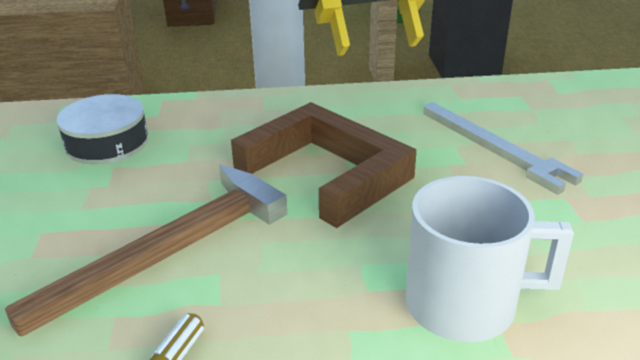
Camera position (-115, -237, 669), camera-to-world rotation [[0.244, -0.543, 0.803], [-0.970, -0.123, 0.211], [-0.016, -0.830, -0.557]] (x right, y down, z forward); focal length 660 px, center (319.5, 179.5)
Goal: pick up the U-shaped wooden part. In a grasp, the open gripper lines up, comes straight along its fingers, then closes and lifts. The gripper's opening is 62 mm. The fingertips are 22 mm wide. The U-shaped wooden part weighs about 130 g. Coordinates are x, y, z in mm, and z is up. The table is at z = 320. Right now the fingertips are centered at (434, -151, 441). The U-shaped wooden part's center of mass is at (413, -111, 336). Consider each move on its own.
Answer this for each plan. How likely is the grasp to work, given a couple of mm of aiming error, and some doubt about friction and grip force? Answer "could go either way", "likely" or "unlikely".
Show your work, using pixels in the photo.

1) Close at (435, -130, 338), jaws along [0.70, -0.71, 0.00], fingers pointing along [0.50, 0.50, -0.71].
Open fingertips: (329, 151) and (382, 134)
Their height above the table: 18 mm
Way in: clear.
The fingers overlap it by 30 mm from their tips.
Width at the pads: 30 mm
Once gripped, the pads press on it head-on.
Weight: about 130 g
Center of mass: (332, 153)
The pads can hold that.
Answer: likely

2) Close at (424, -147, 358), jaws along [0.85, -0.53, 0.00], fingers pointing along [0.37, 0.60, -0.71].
Open fingertips: (349, 143) and (393, 120)
Their height above the table: 38 mm
Way in: clear.
The fingers overlap it by 2 mm from their tips.
Width at the pads: 20 mm
Once gripped, the pads press on it head-on.
Weight: about 130 g
Center of mass: (332, 153)
The pads can hold that.
Answer: likely

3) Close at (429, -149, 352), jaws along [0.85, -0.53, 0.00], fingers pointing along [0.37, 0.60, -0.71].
Open fingertips: (352, 147) and (395, 124)
Their height above the table: 32 mm
Way in: clear.
The fingers overlap it by 11 mm from their tips.
Width at the pads: 21 mm
Once gripped, the pads press on it head-on.
Weight: about 130 g
Center of mass: (332, 153)
The pads can hold that.
Answer: likely

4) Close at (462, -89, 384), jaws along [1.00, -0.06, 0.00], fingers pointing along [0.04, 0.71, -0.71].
Open fingertips: (312, 97) and (331, 71)
Their height above the table: 64 mm
Way in: clear.
Between the pads: nothing. They close 35 mm to the side of it.
Answer: unlikely

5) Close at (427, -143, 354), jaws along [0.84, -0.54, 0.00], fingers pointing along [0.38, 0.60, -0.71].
Open fingertips: (345, 145) and (390, 122)
Their height above the table: 34 mm
Way in: clear.
The fingers overlap it by 8 mm from their tips.
Width at the pads: 20 mm
Once gripped, the pads press on it head-on.
Weight: about 130 g
Center of mass: (332, 153)
The pads can hold that.
Answer: likely

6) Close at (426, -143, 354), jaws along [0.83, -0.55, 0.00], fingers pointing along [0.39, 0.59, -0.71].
Open fingertips: (344, 145) and (389, 123)
Their height above the table: 34 mm
Way in: clear.
The fingers overlap it by 8 mm from their tips.
Width at the pads: 20 mm
Once gripped, the pads press on it head-on.
Weight: about 130 g
Center of mass: (332, 153)
The pads can hold that.
Answer: likely

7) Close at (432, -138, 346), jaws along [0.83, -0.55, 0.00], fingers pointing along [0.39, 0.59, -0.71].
Open fingertips: (340, 149) and (385, 126)
Their height above the table: 26 mm
Way in: clear.
The fingers overlap it by 19 mm from their tips.
Width at the pads: 22 mm
Once gripped, the pads press on it head-on.
Weight: about 130 g
Center of mass: (332, 153)
The pads can hold that.
Answer: likely
